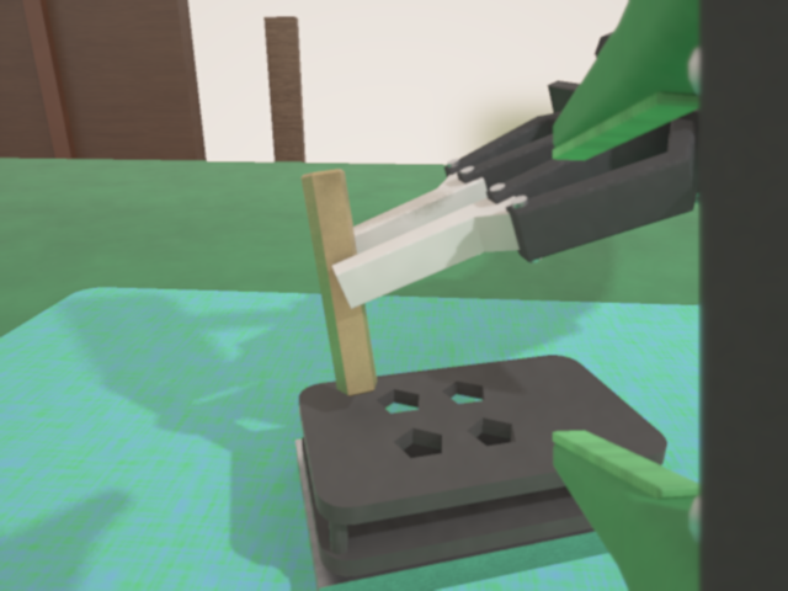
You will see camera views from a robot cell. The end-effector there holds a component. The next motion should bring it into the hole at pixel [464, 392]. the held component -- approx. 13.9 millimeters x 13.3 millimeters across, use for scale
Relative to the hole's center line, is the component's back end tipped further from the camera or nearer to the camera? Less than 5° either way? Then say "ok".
Further
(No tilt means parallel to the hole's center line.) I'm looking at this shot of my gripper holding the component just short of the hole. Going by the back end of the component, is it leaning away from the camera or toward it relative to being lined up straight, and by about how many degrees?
Away from the camera, 10°
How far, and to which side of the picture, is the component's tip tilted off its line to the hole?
9° to the right
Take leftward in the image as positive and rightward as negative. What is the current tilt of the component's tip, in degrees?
-9°
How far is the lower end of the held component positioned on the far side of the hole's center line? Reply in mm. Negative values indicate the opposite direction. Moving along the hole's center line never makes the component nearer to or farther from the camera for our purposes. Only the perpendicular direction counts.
-14
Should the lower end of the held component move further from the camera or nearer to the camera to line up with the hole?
Further
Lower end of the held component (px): x=358, y=389
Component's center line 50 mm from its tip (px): x=334, y=242
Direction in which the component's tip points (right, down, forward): [0.14, 0.97, 0.19]
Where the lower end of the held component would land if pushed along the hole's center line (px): x=359, y=410
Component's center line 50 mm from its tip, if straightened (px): x=355, y=246
